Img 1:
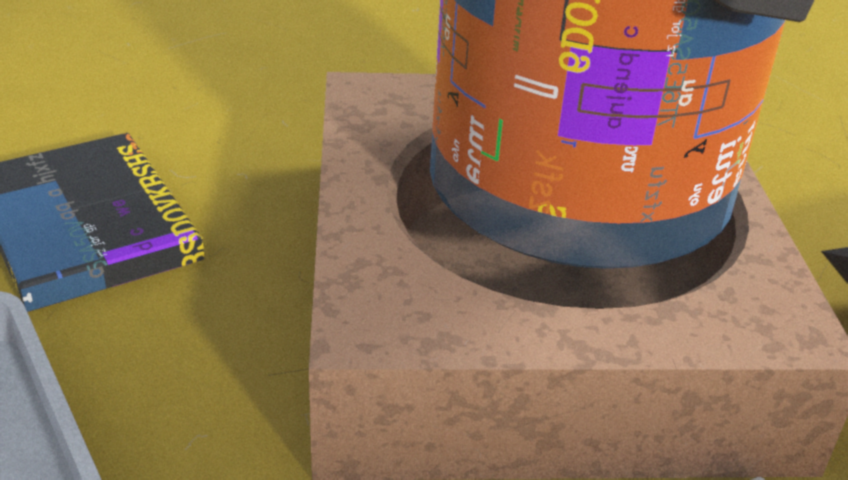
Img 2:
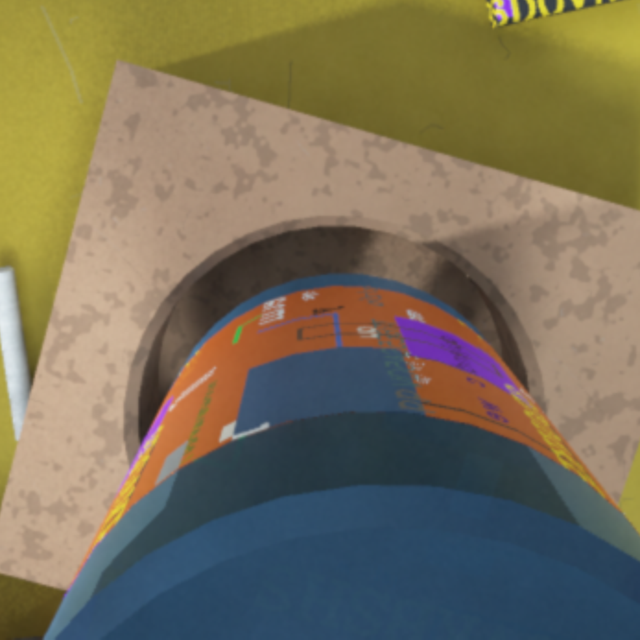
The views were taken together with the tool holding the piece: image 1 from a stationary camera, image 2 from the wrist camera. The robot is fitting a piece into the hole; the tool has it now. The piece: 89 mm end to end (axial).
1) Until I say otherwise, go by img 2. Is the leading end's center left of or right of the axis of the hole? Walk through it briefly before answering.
Leading end at [342, 447], hole at [335, 425]
Gap along the axis ≈ 1.3 mm
Pushed straight in, it lands at [342, 444]
Its miss has a component of 5.2 px right
Scale that way ≈ 5.87 px/mm
Offset = 5.2 / 5.87 = 0.9 mm
Answer: Right
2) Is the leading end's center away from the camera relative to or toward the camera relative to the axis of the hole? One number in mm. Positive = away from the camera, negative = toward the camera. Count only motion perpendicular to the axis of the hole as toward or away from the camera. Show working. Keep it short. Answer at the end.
Img 2: leading end at [342, 447], hole at [335, 425]
Img 1: leading end at [579, 182], hole at [565, 193]
Let g be the gap along the axis, d the offset away from img 2's camera, and s the offset to the right in img 2
s ≈ 0.9 mm
In img 2 it looks 3.7 mm out along the axis: 0.38 g + 0.92 d - 0.01 s = 3.7
In img 1 it looks 2.6 mm out along the axis: 0.84 g + 0.32 d + 0.44 s = 2.6
Solving: g = 1.3 mm, d = 3.5 mm
Answer: +3.5
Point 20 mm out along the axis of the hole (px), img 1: [579, 105]
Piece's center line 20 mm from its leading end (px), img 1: [593, 94]
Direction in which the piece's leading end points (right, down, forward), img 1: [-0.05, 0.80, 0.59]
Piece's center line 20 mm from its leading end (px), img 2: [348, 506]
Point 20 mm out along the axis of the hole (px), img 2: [340, 479]
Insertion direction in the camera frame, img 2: [0.00, -0.10, 0.99]
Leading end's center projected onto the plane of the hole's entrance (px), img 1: [578, 187]
